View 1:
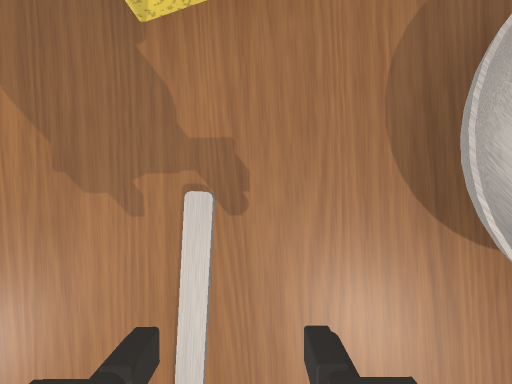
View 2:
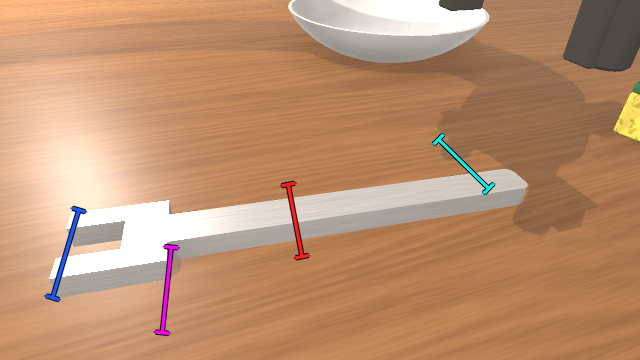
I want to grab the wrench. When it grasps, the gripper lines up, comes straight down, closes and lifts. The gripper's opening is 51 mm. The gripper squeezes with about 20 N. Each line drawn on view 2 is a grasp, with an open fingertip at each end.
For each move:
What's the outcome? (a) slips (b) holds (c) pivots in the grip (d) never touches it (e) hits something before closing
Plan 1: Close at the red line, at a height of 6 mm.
b
